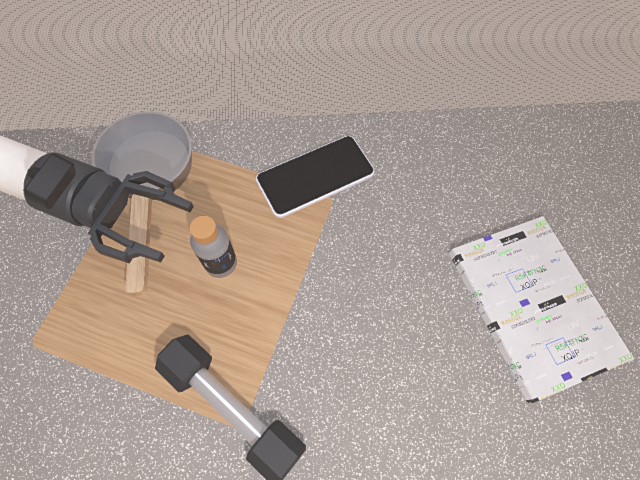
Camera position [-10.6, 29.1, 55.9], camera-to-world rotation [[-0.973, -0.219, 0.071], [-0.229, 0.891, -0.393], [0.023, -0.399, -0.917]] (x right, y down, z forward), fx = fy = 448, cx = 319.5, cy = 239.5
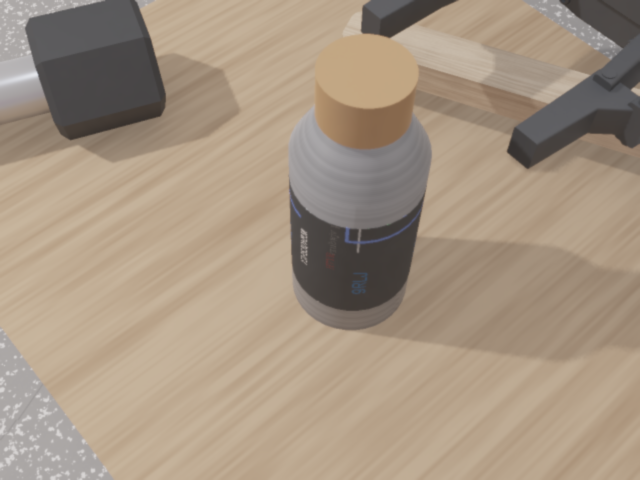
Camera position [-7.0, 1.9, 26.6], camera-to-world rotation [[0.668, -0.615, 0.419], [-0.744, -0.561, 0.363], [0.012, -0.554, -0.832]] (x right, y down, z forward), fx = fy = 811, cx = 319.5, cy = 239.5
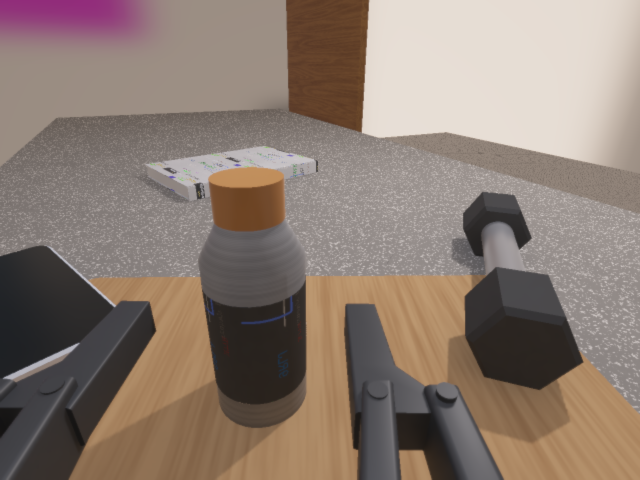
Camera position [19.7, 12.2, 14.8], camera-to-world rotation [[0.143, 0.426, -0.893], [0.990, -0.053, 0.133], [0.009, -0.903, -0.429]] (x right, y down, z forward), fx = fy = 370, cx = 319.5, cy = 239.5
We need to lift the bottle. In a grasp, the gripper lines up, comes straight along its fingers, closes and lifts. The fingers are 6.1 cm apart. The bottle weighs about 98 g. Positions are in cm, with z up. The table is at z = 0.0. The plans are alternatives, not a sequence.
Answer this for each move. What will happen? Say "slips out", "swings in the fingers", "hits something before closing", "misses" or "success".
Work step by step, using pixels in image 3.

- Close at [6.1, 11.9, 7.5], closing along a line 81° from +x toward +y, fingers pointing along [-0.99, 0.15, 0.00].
Open fingertips: [191, 260] and [339, 261]
Their height above the table: 7.5 cm
Way in: clear.
The fingers overlap it by 2.0 cm from their tips.
Width at the pads: 4.3 cm
Once gripped, the pads press on it about 5° from head-on.
Weight: about 98 g
Center of mass: [257, 311]
The pads can hold that.
Answer: success

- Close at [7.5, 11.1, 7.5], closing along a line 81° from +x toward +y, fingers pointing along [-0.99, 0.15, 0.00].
Open fingertips: [162, 279] and [325, 281]
Their height above the table: 7.5 cm
Way in: clear.
The fingers overlap it by 0.5 cm from their tips.
They meet a corner or a slope.
That's too steep for friction to hold.
Answer: slips out

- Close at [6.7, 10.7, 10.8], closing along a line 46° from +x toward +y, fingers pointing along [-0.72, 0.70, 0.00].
Open fingertips: [174, 173] and [292, 205]
Their height above the table: 10.8 cm
Way in: clear.
The fingers overlap it by 0.3 cm from their tips.
They meet a corner or a slope.
That's too steep for friction to hold.
Answer: slips out
